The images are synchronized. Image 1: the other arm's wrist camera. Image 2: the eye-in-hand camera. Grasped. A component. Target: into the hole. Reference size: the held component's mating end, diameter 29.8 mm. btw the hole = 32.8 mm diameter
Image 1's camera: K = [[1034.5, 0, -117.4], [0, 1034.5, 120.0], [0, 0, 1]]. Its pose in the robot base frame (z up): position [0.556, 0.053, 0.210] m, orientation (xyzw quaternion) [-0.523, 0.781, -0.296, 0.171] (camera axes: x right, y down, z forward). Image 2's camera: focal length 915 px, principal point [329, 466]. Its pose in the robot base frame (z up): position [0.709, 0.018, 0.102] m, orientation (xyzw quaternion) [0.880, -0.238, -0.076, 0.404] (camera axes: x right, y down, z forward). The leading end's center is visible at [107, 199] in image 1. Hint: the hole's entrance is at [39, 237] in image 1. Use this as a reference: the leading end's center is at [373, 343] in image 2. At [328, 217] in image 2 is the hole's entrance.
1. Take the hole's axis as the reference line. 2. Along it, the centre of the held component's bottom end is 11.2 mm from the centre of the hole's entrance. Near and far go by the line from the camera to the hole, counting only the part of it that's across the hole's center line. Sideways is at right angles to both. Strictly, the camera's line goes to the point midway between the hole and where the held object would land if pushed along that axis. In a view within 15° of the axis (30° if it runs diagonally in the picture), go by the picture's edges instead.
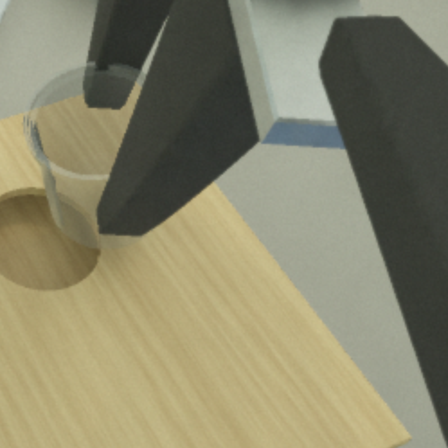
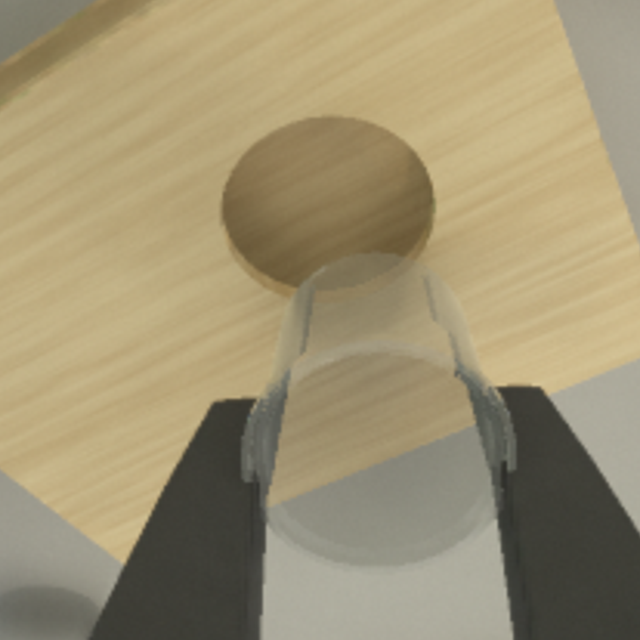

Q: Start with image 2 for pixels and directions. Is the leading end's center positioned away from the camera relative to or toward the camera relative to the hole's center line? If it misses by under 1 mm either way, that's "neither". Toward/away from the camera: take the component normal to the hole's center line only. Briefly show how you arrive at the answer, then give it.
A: Image 2: leading end at [373, 343], hole at [328, 217]
Image 1: leading end at [107, 199], hole at [39, 237]
Let g be the gap along the axis, d the offset away from image 2's camera, and s the offset to the right in image 2
s ≈ 4.6 mm
In image 2 it looks 19.8 mm out along the axis: 0.55 g + 0.83 d - 0.02 s = 19.8
In image 1 it looks 14.0 mm across the axis (right is positive): 0.94 d - 0.34 s = 14.0
Solving: g = 11.2 mm, d = 16.6 mm
So: Away

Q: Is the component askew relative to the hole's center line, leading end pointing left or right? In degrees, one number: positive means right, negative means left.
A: 3

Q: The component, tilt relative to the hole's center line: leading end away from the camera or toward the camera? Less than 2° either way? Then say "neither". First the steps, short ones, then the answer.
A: If it were straight, the component would be seen about 41° from end-on
It's seen about 25° from end-on
Its tail end leans 41 - 25 = 16° toward the camera, so its leading end points away from the camera
So: Away
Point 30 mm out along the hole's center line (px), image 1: [59, 168]
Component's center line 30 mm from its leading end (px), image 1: [97, 133]
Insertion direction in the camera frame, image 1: [-0.04, 0.64, 0.77]
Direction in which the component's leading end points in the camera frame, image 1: [0.24, 0.58, 0.78]
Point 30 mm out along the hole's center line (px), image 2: [341, 347]
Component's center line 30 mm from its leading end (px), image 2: [377, 441]
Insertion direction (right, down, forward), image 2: [-0.06, -0.75, 0.66]
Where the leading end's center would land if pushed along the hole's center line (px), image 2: [367, 299]
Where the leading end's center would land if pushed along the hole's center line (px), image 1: [98, 223]
